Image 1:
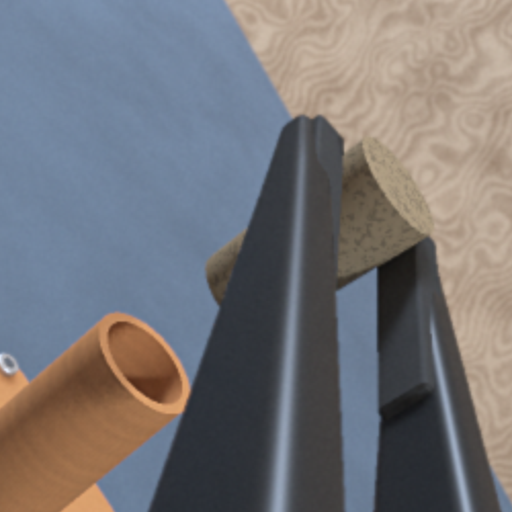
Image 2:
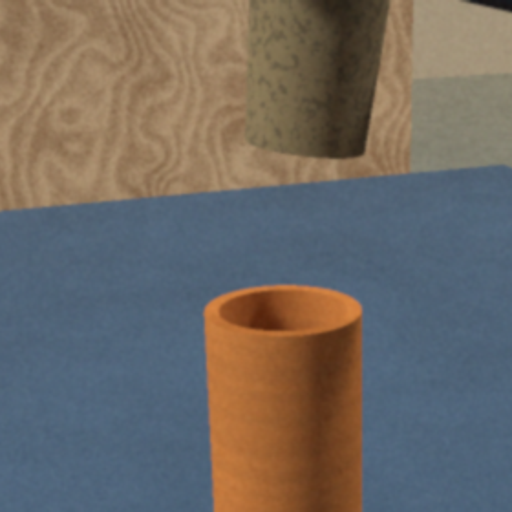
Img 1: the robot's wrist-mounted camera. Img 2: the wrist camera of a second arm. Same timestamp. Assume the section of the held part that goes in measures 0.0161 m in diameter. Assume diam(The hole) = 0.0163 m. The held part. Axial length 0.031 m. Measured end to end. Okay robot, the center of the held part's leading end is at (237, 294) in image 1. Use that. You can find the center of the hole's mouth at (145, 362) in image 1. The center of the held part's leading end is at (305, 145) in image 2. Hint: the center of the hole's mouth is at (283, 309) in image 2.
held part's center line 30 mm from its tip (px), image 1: (391, 189)
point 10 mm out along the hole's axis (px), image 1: (189, 325)
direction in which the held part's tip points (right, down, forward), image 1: [-0.78, 0.54, 0.31]
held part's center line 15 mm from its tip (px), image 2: (317, 16)
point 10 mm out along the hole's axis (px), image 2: (281, 232)
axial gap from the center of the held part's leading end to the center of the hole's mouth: 20.8 mm
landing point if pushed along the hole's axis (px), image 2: (308, 310)
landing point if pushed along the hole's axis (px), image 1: (143, 373)
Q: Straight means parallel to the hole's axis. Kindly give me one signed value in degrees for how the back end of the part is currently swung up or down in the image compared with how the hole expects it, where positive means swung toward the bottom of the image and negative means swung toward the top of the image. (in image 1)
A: +5.4°
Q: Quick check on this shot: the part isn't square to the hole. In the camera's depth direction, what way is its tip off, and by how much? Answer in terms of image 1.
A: Away from the camera, 4.3°
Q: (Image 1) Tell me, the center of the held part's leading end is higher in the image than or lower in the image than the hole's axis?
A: lower
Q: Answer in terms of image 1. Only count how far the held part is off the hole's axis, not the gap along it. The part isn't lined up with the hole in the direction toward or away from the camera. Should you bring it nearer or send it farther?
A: Farther
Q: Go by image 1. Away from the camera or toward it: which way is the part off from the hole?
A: toward
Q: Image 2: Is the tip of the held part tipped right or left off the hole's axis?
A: left
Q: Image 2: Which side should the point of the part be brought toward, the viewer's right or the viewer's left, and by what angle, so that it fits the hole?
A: The viewer's right, 6.6°
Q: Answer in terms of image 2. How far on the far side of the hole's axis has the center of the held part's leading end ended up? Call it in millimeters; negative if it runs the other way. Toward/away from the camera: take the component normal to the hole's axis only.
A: -0.7
